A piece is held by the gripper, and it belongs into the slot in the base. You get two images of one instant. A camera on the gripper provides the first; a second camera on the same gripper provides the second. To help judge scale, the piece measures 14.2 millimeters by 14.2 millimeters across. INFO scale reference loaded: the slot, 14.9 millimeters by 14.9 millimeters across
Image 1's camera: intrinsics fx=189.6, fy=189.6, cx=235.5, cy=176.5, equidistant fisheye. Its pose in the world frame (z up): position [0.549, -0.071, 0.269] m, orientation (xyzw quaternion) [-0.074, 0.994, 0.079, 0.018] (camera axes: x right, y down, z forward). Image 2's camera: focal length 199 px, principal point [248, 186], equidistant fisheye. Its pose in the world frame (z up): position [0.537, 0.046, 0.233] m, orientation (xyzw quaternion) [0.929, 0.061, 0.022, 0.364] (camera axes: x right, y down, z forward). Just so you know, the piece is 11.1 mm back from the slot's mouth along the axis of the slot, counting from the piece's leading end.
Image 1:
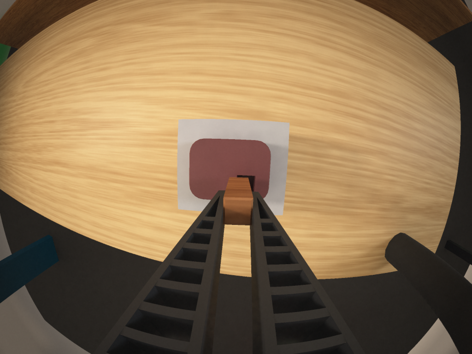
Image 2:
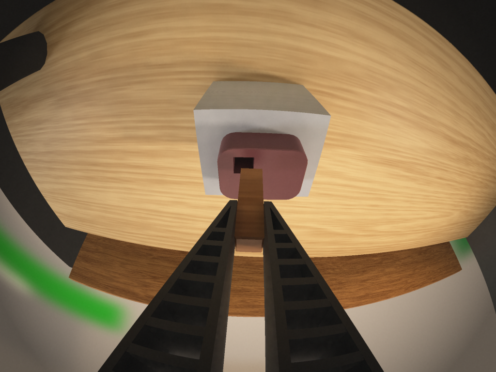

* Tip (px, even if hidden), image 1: [238, 186]
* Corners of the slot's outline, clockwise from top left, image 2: [233, 157], [254, 157], [253, 173], [233, 173]
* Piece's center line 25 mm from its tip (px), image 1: [238, 195]
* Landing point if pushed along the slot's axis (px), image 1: [238, 183]
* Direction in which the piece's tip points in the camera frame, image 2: [0.03, -0.66, 0.75]
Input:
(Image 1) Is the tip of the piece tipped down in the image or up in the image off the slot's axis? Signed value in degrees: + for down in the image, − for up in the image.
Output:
-1
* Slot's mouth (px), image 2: [243, 165]
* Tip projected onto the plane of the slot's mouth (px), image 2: [251, 166]
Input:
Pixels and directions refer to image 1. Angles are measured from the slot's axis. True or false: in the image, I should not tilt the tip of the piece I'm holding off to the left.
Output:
True
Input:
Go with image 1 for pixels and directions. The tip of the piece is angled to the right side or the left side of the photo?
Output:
It is angled to the left side.
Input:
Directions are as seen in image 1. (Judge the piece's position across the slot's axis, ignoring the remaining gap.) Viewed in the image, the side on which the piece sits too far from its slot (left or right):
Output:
Left
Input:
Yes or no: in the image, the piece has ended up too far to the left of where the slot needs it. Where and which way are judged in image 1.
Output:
Yes
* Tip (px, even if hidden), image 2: [251, 175]
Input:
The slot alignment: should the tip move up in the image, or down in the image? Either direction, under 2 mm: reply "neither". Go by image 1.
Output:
neither
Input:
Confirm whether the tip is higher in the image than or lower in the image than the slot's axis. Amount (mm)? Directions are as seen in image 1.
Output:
0.6 mm higher
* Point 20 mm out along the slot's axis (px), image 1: [245, 189]
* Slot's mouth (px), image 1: [245, 184]
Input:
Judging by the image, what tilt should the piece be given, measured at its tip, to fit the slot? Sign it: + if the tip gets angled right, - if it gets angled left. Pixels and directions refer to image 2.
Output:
-2°
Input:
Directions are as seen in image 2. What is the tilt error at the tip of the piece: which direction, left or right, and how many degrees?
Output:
Right, 2°
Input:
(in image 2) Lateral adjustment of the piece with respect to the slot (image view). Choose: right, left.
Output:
Left
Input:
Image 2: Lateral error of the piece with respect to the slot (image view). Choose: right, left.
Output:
Right
